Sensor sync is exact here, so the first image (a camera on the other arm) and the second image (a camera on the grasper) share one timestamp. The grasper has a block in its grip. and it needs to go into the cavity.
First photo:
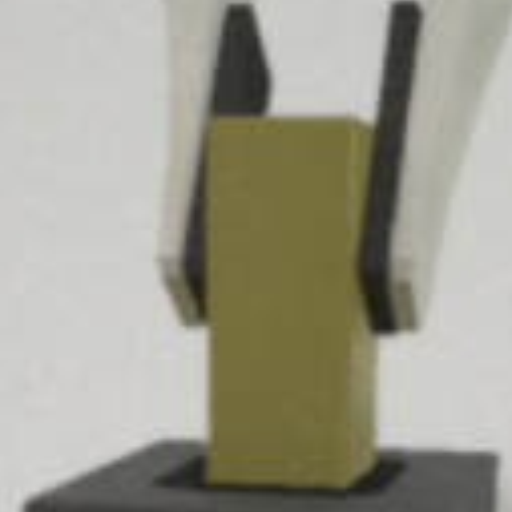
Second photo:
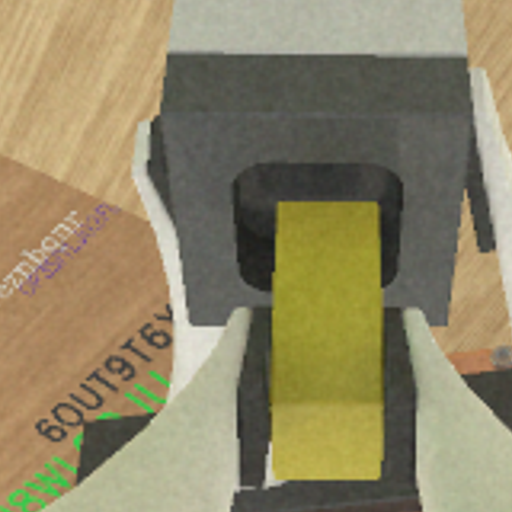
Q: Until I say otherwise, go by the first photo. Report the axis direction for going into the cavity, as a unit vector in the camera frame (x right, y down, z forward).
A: [-0.01, 0.97, 0.26]
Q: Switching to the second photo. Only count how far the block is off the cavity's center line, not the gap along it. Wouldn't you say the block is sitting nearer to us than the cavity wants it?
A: No
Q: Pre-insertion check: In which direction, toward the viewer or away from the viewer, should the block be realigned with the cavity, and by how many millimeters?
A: Toward the viewer, 1.8 mm
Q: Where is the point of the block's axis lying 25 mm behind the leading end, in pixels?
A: (327, 421)
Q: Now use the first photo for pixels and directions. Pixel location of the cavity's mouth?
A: (285, 472)
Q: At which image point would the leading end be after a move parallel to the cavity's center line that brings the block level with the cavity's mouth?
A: (294, 476)
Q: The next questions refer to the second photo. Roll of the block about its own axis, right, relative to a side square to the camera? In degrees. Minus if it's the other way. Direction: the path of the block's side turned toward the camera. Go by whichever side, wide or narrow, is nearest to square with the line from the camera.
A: 0
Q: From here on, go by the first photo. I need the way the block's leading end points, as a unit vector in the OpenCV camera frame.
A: [-0.01, 0.97, 0.25]
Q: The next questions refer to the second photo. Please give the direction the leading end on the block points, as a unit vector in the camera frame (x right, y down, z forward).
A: [-0.02, -0.77, 0.64]
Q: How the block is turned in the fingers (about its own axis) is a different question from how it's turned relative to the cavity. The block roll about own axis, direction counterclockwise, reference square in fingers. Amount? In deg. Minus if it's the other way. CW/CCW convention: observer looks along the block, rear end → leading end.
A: 0
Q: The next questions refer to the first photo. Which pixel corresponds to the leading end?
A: (294, 473)
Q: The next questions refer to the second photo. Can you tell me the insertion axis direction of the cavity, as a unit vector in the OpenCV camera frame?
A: [-0.02, -0.77, 0.64]
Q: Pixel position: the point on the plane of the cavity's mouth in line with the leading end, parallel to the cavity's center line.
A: (327, 242)
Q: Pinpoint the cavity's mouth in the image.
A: (318, 231)
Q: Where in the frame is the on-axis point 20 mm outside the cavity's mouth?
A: (316, 372)
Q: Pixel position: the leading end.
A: (327, 243)
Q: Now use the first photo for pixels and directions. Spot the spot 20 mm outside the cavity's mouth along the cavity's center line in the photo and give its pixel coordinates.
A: (288, 227)
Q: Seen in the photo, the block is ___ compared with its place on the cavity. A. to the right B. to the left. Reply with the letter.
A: A
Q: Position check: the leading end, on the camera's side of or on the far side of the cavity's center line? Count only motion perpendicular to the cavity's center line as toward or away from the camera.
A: Camera's side
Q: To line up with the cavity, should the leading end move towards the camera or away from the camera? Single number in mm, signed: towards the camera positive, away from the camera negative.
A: -2.0
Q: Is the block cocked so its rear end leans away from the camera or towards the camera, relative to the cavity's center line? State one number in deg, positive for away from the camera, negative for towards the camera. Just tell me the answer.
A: 0
